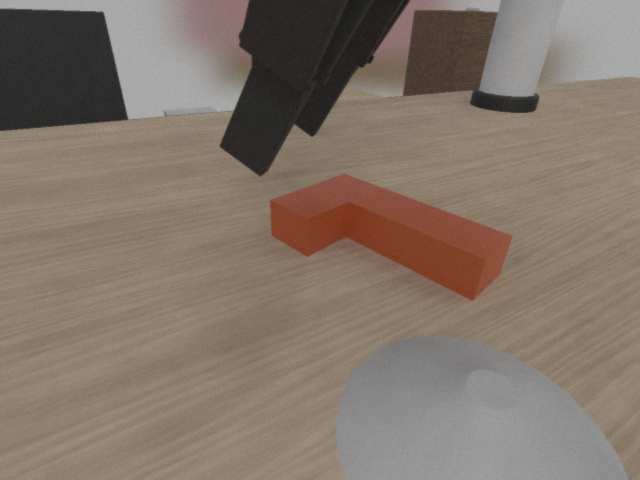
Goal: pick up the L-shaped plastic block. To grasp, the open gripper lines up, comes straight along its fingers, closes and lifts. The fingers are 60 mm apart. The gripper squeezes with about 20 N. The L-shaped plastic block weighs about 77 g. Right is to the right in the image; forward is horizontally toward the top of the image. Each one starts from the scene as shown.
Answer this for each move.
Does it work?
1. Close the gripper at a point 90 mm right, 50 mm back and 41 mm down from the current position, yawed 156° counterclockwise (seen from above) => Yes
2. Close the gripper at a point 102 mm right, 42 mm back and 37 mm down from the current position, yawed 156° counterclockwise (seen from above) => Yes
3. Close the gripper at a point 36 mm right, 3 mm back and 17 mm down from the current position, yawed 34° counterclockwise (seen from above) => No
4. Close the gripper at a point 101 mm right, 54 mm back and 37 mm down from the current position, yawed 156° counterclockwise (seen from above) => Yes
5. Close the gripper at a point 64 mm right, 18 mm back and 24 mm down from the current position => No
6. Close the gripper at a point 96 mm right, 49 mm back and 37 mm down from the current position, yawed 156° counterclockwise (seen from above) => Yes
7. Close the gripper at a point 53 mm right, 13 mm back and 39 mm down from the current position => Yes
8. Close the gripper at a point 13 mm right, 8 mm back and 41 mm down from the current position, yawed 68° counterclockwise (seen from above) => No
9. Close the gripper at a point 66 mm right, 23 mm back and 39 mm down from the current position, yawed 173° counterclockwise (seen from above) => Yes
